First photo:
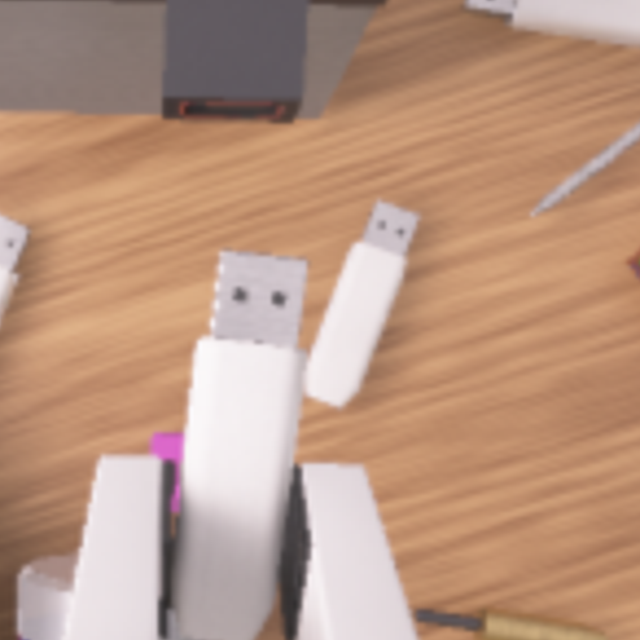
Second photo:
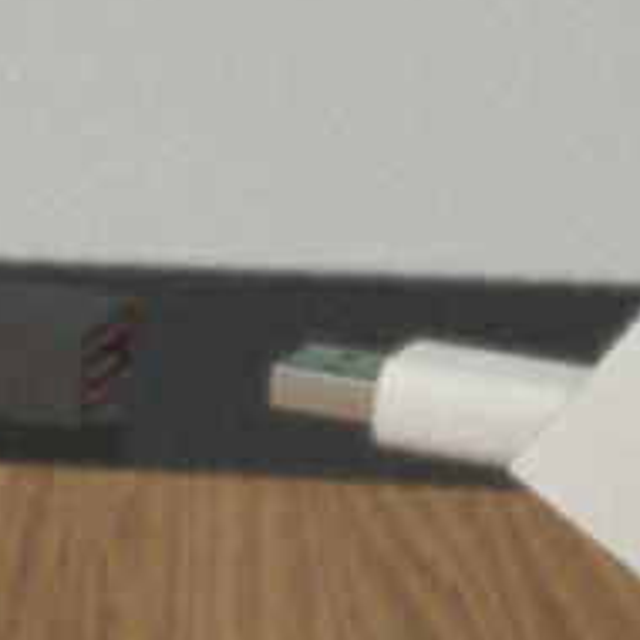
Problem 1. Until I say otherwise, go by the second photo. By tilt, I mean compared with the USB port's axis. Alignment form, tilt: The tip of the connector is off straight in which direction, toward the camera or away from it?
The tip is off straight by 4° away from the camera.

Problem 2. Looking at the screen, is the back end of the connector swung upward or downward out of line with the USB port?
downward

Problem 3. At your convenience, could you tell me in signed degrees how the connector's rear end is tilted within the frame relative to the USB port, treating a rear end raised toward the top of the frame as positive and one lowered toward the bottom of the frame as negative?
-2°

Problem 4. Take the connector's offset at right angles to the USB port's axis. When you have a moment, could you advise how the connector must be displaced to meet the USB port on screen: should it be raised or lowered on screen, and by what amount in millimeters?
Lowered, 1.3 mm

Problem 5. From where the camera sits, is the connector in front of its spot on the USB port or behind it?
behind

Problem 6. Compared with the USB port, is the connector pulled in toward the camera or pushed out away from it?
Pushed out
